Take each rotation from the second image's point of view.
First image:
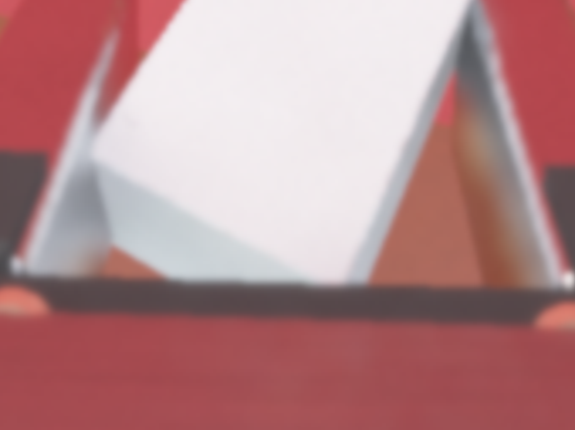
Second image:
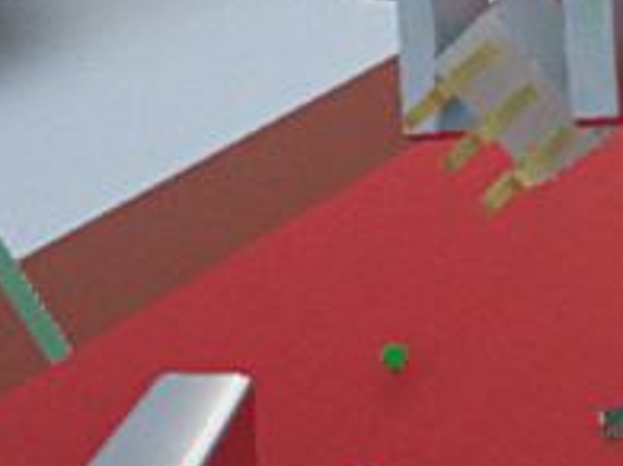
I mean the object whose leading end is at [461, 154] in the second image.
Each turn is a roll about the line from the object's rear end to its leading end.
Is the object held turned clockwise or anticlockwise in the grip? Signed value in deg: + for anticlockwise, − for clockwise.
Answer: 25
